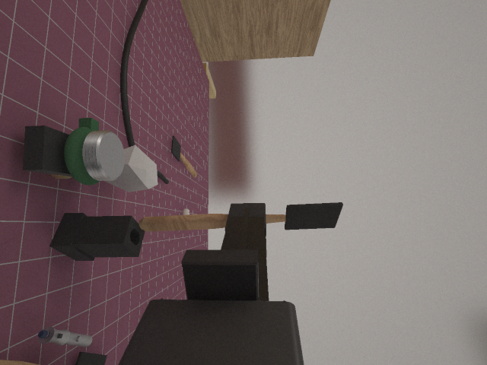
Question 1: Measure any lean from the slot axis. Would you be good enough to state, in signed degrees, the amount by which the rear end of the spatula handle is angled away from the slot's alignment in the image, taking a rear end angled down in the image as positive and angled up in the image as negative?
-2°
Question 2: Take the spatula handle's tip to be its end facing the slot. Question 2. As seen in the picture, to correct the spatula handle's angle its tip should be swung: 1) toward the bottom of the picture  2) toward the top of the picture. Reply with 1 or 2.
2
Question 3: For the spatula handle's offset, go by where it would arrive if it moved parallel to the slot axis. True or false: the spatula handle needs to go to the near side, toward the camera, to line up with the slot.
True
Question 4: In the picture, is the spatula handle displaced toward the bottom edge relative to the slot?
No
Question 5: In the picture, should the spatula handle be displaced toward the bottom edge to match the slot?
Yes
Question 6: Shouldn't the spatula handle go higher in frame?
No
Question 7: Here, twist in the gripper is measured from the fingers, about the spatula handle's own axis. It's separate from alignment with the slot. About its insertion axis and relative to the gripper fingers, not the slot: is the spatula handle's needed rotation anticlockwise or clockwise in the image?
clockwise
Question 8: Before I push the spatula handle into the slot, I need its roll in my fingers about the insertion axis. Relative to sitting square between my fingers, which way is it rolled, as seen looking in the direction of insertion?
Counterclockwise
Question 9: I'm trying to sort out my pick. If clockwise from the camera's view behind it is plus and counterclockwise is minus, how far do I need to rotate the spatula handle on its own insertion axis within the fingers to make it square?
26°
